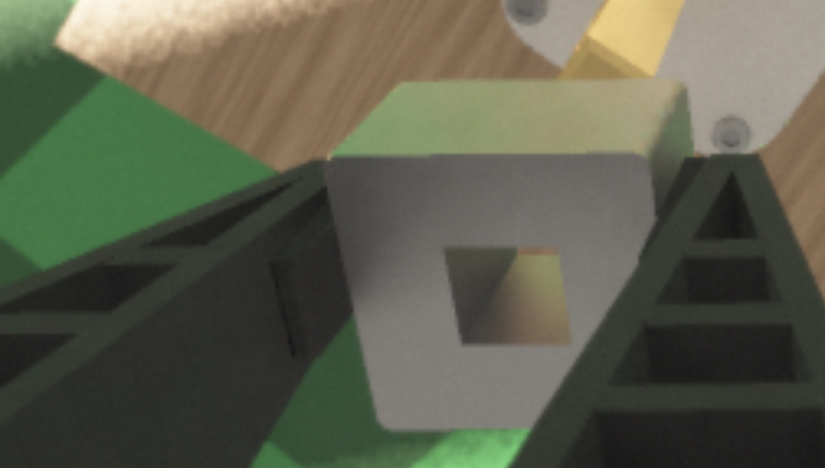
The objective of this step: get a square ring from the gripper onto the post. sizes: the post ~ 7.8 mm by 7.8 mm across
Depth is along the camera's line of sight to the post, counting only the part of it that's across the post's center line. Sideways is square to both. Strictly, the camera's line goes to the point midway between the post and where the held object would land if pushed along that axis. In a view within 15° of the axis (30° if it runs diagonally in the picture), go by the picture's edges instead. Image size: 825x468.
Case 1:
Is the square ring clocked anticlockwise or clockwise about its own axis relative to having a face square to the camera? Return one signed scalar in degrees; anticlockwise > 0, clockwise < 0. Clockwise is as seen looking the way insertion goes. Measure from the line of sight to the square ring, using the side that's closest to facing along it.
+34
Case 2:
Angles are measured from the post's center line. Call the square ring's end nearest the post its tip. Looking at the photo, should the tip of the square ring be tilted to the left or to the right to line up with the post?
To the left.
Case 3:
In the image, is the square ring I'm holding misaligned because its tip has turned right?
Yes
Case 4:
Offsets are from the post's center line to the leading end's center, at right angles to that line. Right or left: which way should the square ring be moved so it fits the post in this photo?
left
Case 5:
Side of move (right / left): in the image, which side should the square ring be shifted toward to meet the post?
Left
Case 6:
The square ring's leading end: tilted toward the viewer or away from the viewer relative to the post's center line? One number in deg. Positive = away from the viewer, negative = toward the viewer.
-6
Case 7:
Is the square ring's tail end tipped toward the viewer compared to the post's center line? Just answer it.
no
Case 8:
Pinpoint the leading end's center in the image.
(560, 209)
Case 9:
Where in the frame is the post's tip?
(599, 88)
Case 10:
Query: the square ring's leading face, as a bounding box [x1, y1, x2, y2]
[394, 77, 714, 333]
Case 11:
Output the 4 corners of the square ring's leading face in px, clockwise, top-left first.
(394, 80), (687, 77), (714, 329), (443, 333)
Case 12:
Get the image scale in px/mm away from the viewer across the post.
9.0
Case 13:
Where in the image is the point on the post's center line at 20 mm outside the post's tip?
(567, 151)
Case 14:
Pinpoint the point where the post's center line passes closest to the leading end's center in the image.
(542, 201)
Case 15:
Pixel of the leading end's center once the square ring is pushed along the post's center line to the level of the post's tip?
(614, 95)
